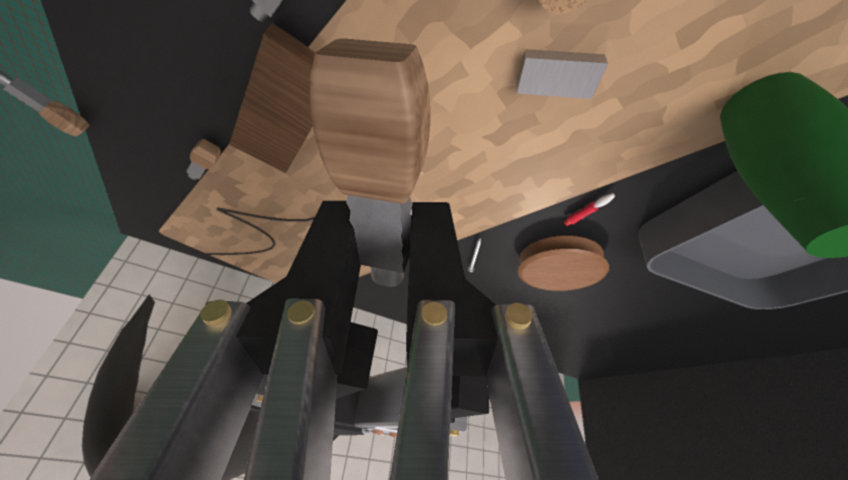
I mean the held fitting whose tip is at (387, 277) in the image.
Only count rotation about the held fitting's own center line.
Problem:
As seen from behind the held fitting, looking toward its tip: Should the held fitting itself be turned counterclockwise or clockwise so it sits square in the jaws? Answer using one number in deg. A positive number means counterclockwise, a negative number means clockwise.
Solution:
+13.1
